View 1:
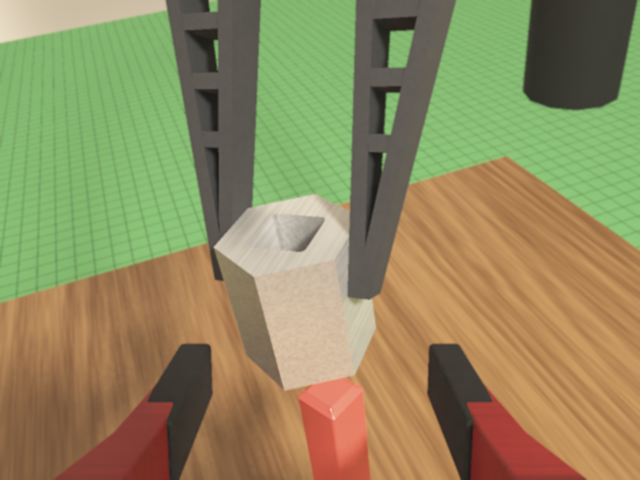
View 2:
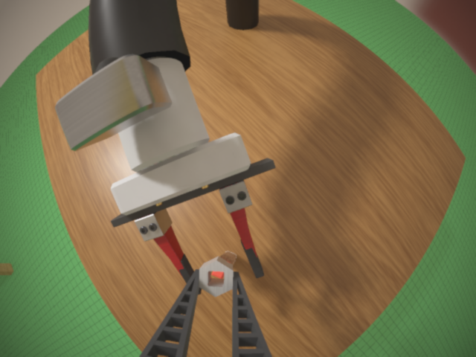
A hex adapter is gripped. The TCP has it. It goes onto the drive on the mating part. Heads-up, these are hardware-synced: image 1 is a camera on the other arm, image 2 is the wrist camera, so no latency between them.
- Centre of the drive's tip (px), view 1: (329, 388)
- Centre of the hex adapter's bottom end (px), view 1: (311, 342)
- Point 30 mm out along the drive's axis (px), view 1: (313, 270)
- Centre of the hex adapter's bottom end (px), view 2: (218, 272)
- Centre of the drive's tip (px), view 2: (218, 272)
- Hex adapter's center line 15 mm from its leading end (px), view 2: (216, 276)
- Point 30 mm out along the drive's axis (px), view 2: (213, 279)
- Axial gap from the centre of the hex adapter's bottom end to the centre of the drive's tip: 15 mm
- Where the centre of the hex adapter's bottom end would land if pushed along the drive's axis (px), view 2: (220, 269)
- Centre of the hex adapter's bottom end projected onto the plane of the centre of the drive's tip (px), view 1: (320, 397)
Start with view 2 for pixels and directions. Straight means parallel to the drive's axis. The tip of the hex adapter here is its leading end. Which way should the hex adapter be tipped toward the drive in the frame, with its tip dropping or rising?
dropping
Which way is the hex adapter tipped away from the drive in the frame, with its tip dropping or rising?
rising
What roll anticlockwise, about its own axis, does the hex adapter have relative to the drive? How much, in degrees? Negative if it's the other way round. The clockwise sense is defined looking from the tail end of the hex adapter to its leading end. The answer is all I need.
20
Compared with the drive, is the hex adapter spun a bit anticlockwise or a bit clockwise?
anticlockwise
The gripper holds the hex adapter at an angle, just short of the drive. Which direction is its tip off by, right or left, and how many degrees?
Left, 4 degrees
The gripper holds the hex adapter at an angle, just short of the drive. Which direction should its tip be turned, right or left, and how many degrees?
Right, 4 degrees
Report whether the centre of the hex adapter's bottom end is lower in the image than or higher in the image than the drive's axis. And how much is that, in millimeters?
Higher, 3 mm
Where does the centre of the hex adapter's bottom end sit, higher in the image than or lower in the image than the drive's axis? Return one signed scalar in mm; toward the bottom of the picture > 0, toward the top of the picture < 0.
-3
